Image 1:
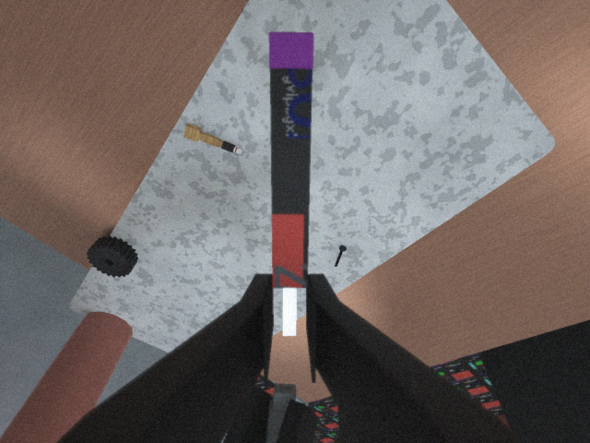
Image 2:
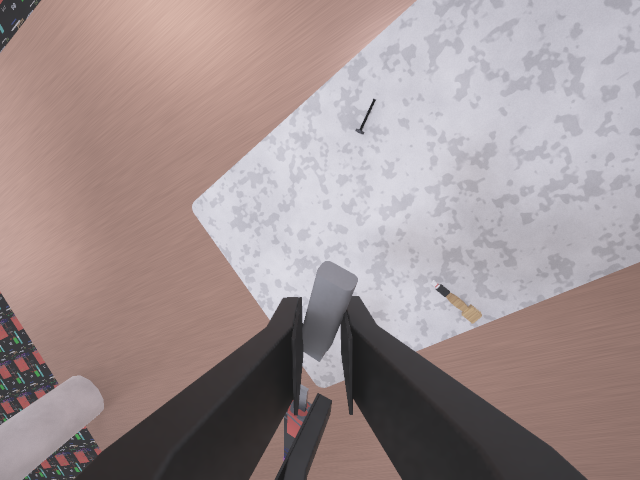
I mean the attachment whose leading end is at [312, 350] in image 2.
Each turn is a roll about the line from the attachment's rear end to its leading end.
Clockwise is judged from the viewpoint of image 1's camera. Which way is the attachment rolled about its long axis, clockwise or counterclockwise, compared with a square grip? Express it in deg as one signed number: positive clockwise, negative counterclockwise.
-31
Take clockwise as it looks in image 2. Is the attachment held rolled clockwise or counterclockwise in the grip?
clockwise
